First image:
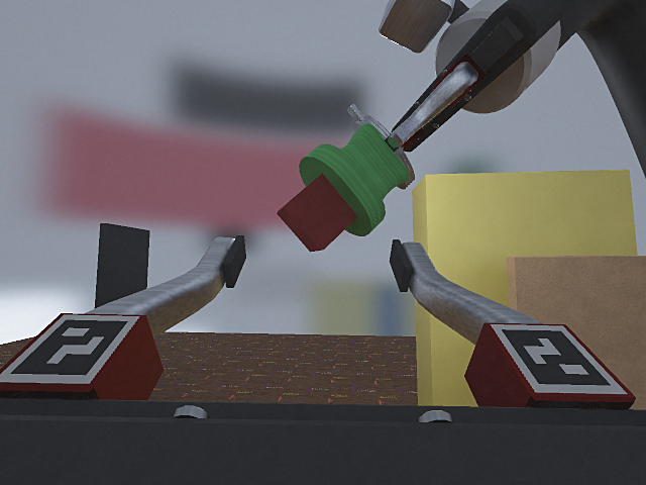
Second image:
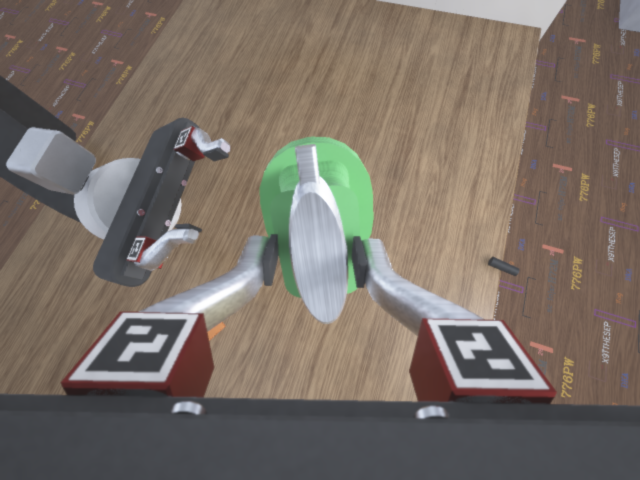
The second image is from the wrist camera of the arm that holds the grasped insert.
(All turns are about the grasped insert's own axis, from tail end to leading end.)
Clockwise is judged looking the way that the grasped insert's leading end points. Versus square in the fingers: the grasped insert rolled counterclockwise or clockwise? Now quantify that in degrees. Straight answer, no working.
Counterclockwise, 8°
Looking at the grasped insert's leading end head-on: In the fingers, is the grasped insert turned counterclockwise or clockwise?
Clockwise
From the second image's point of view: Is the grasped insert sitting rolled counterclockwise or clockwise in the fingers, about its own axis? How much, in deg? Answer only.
Counterclockwise, 8°
